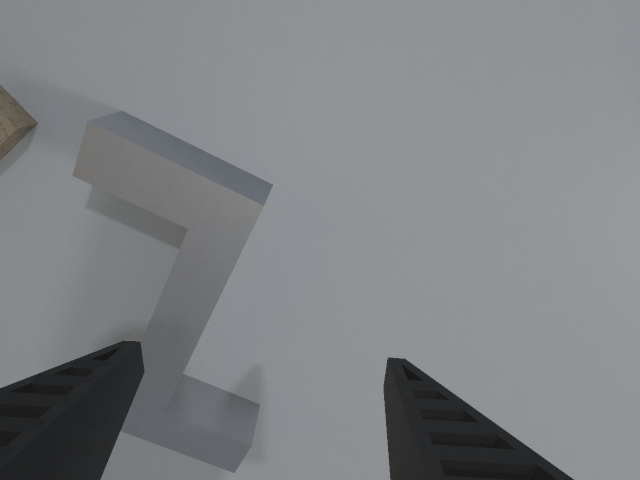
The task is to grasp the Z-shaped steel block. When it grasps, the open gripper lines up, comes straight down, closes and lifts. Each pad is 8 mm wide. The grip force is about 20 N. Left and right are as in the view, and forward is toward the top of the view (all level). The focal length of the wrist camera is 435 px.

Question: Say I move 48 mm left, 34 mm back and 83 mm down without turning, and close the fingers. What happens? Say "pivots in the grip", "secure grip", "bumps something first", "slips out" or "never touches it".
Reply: pivots in the grip
